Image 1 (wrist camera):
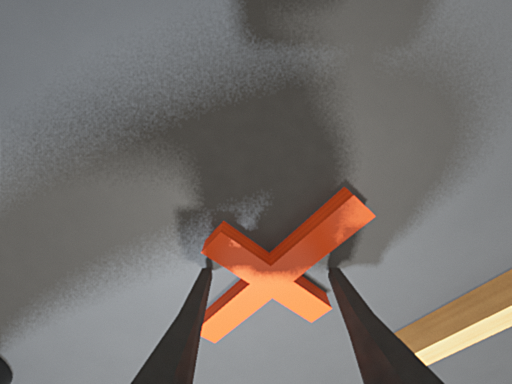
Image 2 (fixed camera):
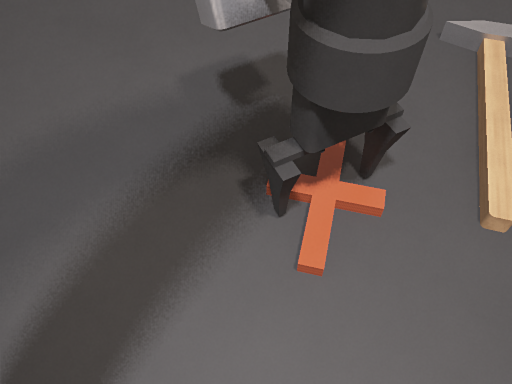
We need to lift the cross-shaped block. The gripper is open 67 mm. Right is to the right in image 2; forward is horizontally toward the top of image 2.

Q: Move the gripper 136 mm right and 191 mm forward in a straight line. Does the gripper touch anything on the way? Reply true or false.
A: true
